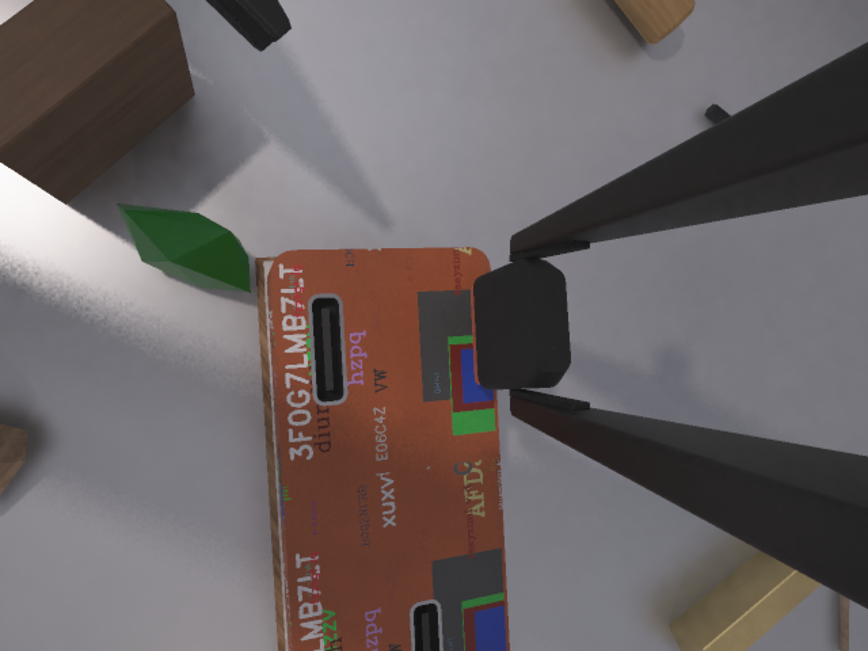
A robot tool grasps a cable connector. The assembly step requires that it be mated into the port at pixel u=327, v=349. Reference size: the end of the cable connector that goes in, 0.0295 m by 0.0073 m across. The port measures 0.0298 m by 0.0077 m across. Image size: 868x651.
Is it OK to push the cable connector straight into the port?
Not yet. Swing the cable connector's back end 5.5° to the left and 7.0° toward the bottom of the picture, pivoting on its leading end. Twist it 3.2° anticlockwise, as seen from its back end. Move the cable connector 44.6 mm to the left and 4.2 mm toward the bottom of the picture. Then guide it straight in.

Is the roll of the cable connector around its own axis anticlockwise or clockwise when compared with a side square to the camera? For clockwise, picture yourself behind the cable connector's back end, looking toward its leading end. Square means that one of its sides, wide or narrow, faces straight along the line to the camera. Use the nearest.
Clockwise
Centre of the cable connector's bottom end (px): [483, 334]
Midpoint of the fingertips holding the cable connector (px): [515, 325]
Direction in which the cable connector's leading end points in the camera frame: [-0.39, 0.12, 0.91]

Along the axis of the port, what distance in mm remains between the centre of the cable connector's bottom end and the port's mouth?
Hard to tell when looking along the axis: probably 0 to 14 mm. A side view would help.
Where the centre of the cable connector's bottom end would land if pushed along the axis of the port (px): [473, 334]
